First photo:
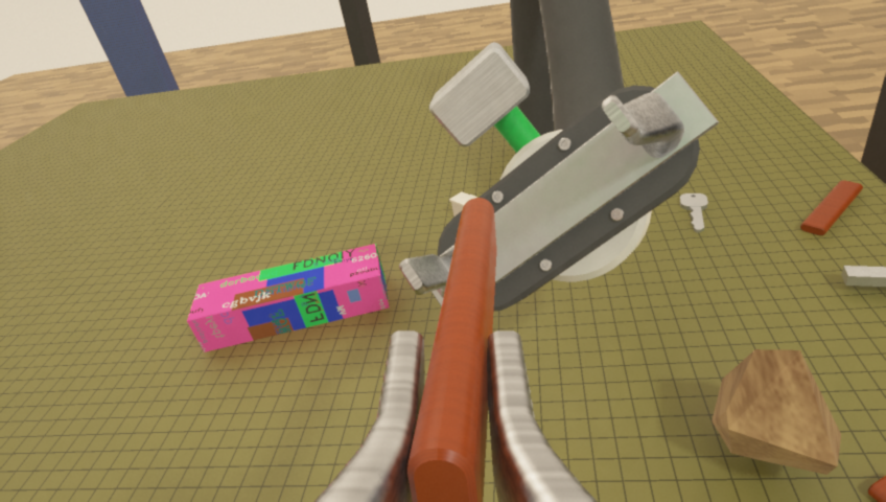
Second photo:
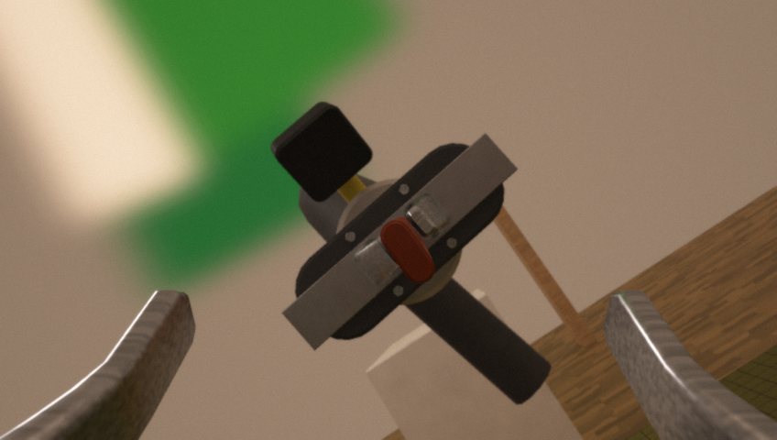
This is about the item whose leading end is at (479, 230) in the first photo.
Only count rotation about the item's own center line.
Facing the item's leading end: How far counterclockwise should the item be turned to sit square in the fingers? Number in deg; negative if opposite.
5
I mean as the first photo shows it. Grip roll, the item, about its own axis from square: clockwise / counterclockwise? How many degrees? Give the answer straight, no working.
5 degrees counterclockwise
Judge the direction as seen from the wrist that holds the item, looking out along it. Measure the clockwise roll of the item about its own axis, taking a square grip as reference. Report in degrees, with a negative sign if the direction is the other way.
-5
